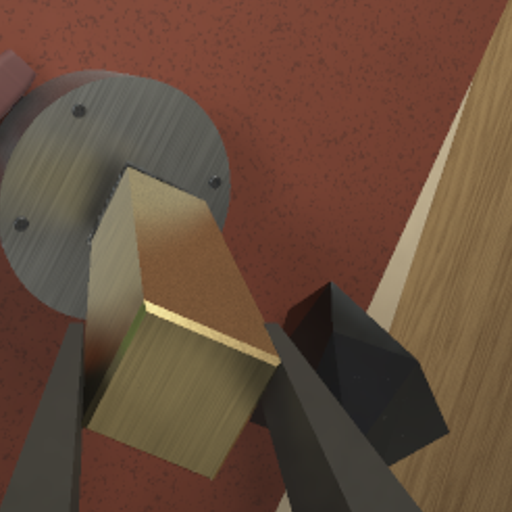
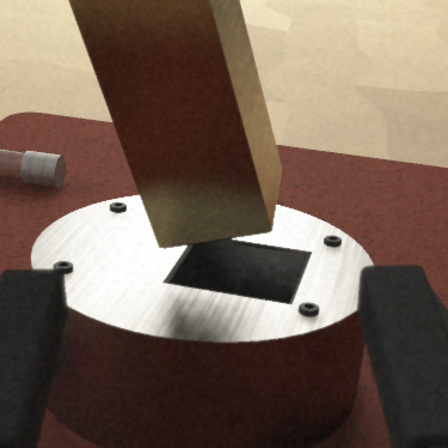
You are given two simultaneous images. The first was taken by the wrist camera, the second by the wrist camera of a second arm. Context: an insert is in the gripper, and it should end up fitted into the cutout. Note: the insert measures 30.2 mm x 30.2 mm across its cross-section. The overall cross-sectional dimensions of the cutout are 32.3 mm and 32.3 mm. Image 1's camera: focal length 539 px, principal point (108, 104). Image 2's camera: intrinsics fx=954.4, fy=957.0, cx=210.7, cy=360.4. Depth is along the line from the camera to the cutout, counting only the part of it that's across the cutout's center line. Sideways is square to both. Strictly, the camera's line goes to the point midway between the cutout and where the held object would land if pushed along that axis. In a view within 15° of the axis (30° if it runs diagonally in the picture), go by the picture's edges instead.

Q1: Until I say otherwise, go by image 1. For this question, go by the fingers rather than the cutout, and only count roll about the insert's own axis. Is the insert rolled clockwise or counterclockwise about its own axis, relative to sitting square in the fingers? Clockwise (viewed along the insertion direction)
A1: clockwise
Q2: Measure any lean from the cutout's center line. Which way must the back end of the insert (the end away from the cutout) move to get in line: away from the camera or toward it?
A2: Away from the camera
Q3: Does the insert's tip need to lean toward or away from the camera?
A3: It needs to lean toward the camera.
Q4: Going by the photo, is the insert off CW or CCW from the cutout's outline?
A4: It's off 5° CCW.
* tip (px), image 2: (223, 211)
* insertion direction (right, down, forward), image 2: [-0.06, 0.86, 0.51]
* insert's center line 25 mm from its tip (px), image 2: (197, 127)
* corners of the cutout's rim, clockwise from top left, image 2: (198, 234), (308, 252), (288, 302), (166, 281)
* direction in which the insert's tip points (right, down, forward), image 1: [0.00, -0.18, 0.98]
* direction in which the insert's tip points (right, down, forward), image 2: [0.27, 0.74, 0.61]
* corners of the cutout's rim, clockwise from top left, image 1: (128, 163), (193, 196), (157, 270), (89, 241)
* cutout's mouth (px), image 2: (240, 266)
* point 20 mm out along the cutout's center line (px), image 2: (246, 196)
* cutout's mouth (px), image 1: (143, 218)
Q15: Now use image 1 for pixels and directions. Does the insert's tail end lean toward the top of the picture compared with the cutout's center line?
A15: no
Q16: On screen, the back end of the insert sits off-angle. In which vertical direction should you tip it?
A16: Up
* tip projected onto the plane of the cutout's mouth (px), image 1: (132, 207)
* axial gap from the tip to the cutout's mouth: 14 mm
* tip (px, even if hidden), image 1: (147, 219)
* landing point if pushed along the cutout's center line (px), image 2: (219, 260)
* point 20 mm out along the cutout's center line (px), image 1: (166, 236)
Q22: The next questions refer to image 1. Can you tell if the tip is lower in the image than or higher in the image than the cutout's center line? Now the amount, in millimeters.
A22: higher, 1 mm
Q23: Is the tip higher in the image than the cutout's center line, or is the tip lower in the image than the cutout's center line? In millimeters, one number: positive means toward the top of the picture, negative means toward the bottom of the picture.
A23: 1
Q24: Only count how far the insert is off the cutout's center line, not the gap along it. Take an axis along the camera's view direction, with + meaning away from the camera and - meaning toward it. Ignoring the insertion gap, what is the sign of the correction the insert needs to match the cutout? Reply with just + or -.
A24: +
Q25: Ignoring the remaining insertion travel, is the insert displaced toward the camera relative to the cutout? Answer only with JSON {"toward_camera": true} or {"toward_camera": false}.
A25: {"toward_camera": true}
